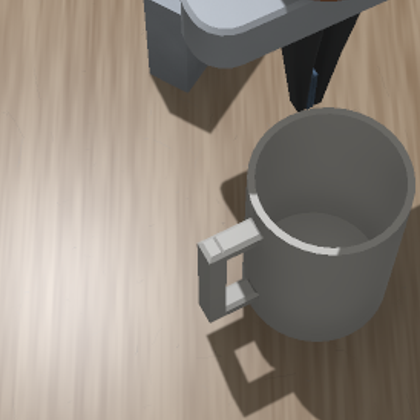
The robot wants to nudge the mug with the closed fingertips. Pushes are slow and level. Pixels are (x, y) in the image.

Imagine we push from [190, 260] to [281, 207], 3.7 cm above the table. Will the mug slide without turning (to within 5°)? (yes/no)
no

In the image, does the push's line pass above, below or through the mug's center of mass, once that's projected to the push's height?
Above it

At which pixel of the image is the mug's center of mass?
[310, 241]

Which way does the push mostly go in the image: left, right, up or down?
right
